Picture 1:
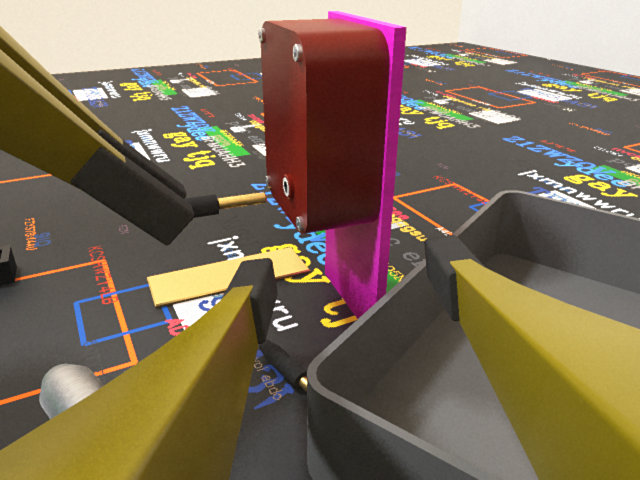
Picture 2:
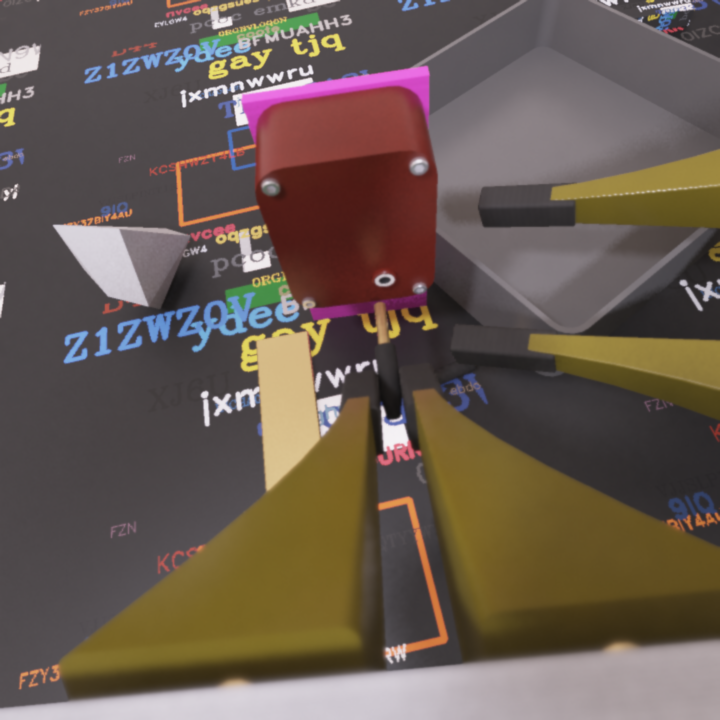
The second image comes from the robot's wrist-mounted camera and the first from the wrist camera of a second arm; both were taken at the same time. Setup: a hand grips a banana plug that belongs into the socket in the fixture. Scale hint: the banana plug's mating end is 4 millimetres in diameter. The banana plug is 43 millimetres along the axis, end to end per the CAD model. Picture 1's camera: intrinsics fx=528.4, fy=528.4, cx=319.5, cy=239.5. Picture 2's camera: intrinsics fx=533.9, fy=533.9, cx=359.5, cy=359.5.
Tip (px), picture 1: [265, 197]
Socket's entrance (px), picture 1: [286, 187]
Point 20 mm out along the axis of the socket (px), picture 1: [231, 194]
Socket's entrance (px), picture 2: [384, 280]
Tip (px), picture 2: [379, 304]
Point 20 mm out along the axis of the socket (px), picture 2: [391, 328]
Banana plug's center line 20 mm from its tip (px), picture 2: [385, 353]
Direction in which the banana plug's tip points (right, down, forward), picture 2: [-0.09, -0.87, 0.48]
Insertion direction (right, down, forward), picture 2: [-0.09, -0.87, 0.48]
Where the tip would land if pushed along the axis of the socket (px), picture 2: [377, 288]
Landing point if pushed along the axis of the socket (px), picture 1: [284, 194]
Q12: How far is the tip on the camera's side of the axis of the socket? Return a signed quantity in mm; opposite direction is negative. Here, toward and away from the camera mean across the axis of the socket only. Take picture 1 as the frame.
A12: -4.3
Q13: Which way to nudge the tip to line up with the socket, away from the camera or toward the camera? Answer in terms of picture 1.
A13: Toward
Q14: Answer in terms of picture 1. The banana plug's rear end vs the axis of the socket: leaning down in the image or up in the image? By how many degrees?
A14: 0.0°
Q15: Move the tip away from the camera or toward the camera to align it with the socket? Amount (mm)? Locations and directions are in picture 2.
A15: 4.2 mm toward
